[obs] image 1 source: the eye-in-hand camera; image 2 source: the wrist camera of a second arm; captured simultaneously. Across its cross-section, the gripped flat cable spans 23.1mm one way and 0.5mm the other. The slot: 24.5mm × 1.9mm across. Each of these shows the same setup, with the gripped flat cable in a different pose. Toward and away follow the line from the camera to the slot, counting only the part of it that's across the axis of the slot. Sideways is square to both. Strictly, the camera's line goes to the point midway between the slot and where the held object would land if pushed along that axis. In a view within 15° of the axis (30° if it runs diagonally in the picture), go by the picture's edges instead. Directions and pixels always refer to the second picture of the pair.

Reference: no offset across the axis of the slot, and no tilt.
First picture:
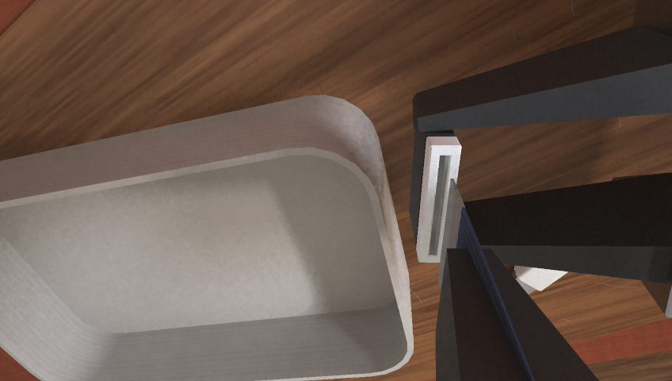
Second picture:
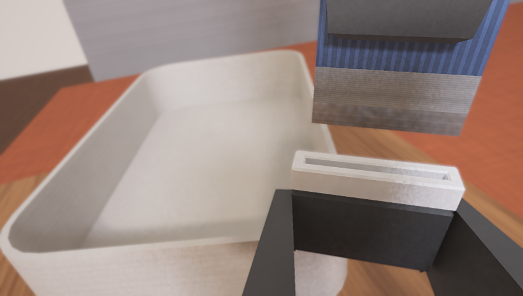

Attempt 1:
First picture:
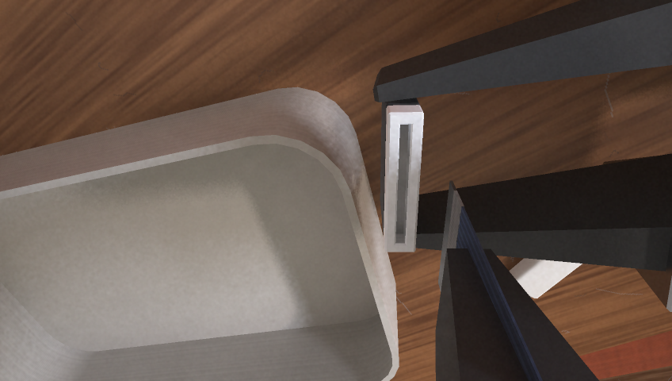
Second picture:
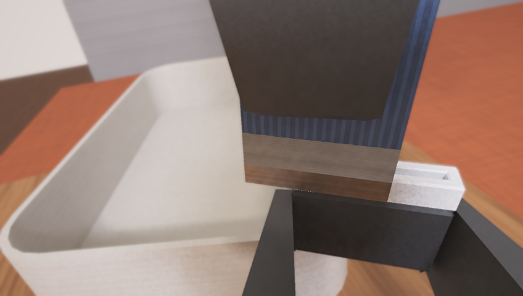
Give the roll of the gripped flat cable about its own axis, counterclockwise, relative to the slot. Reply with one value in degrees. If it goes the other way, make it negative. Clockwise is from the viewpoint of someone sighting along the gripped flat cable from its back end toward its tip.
-1
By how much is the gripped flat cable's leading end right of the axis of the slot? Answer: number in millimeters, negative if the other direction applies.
-9.3
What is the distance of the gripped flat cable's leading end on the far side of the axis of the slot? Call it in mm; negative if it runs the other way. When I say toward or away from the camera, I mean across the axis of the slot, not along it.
-9.1
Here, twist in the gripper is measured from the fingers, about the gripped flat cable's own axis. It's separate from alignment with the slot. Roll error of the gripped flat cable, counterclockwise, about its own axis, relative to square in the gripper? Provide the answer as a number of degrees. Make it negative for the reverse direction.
0
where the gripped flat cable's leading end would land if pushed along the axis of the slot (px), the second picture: [313, 191]

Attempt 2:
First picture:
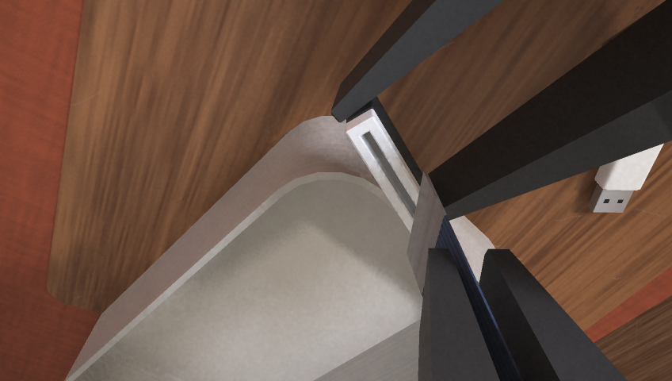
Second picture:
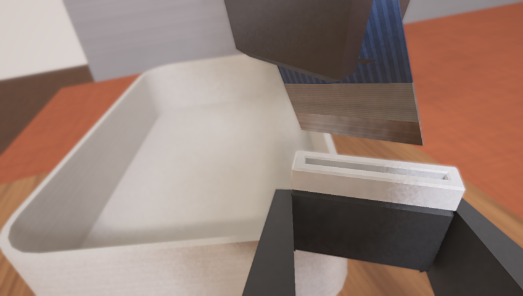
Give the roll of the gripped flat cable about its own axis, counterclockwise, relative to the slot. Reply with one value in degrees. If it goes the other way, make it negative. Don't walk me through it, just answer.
-31
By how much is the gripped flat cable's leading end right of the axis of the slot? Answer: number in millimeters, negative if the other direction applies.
-4.2
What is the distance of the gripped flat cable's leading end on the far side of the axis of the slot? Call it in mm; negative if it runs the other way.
-1.5
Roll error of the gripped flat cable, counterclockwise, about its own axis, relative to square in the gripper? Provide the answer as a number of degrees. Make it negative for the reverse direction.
-2
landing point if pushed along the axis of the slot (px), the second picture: [348, 167]

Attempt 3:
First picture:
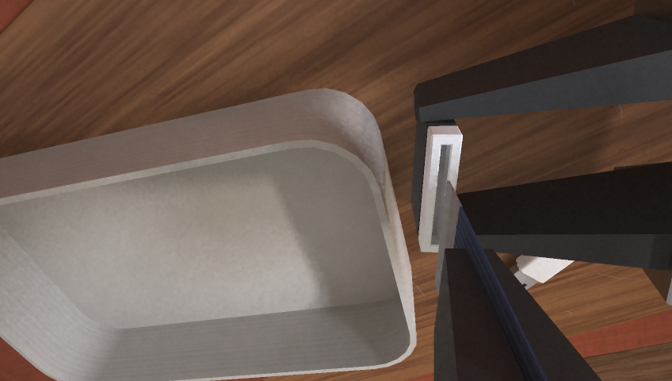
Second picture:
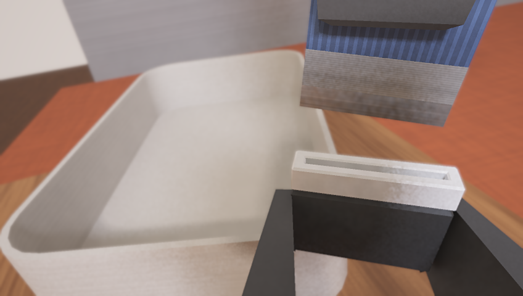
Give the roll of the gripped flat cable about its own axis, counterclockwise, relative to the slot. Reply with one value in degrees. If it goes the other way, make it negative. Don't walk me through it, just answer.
-1
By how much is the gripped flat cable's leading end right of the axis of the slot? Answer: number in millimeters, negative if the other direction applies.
-2.5
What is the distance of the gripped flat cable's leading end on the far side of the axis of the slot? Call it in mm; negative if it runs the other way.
0.8
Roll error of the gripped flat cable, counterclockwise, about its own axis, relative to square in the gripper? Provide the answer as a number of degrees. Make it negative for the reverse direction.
-1
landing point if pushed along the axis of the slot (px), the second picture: [360, 162]
